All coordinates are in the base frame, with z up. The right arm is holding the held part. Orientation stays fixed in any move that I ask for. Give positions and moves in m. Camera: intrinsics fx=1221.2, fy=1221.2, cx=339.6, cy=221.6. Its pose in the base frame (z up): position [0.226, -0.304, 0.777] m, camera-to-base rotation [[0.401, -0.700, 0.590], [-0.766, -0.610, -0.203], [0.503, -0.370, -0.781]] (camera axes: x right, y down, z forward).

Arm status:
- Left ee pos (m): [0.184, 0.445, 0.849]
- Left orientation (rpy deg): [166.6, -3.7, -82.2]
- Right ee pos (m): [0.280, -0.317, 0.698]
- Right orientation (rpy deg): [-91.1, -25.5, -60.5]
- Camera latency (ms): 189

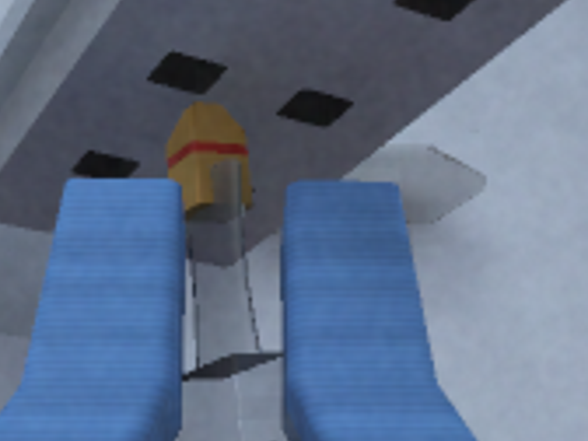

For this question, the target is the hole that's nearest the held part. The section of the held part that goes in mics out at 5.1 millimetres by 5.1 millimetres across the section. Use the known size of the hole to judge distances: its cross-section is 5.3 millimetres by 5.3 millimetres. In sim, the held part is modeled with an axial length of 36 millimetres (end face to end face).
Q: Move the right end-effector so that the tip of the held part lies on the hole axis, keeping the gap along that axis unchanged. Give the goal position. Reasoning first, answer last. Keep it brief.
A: Now at [0.280, -0.317, 0.698]
Move by [-0.001, 0.001, 0.000]
x: 0.280 - 0.001 = 0.279
y: -0.317 + 0.001 = -0.316
z: 0.698 + 0.000 = 0.698
Final answer: [0.279, -0.316, 0.698]

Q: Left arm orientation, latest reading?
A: [166.6, -3.7, -82.2]

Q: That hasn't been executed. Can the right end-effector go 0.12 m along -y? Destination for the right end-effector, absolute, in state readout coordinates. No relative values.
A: [0.280, -0.437, 0.698]
